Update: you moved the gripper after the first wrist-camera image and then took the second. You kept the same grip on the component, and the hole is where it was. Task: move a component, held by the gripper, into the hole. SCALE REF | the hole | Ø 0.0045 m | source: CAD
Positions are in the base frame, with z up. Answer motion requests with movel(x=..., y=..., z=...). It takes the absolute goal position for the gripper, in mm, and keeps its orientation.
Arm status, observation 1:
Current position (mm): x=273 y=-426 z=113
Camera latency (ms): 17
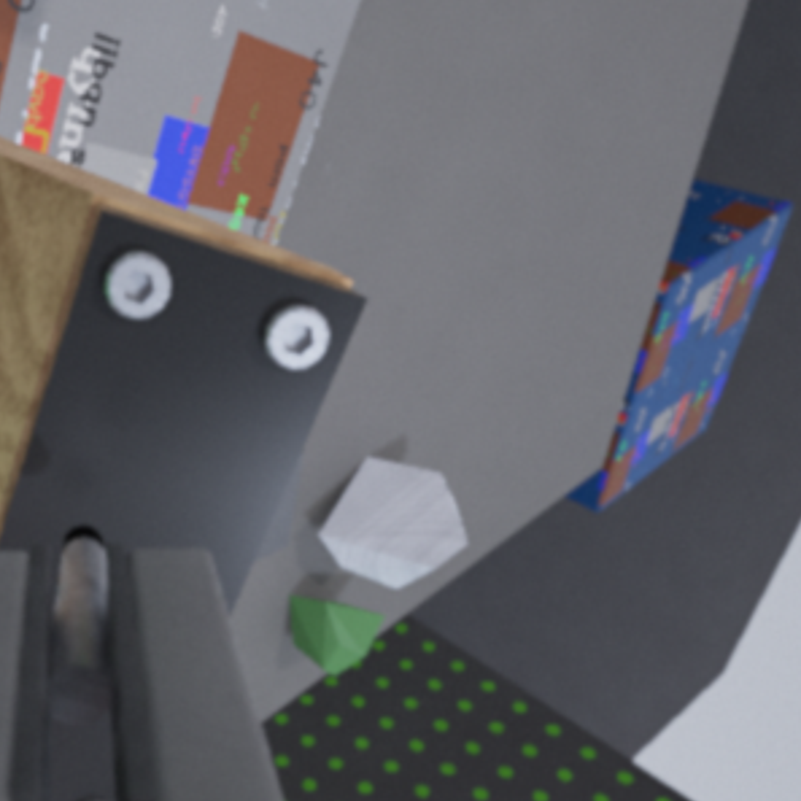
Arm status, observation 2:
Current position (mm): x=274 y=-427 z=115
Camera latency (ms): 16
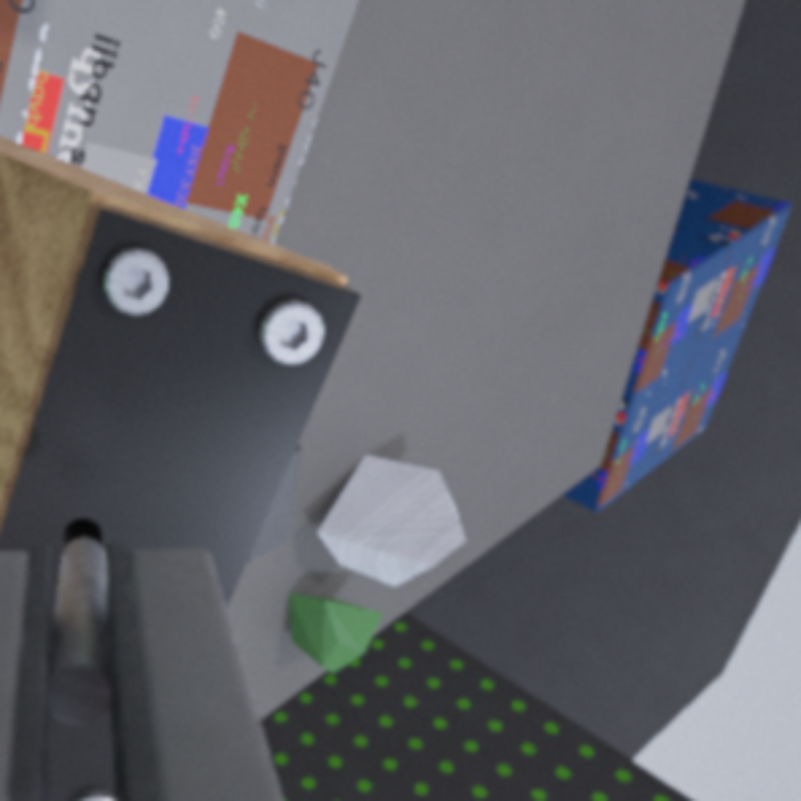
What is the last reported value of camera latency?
16 ms
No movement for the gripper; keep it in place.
movel(x=274, y=-427, z=115)
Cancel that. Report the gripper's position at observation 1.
x=273 y=-426 z=113
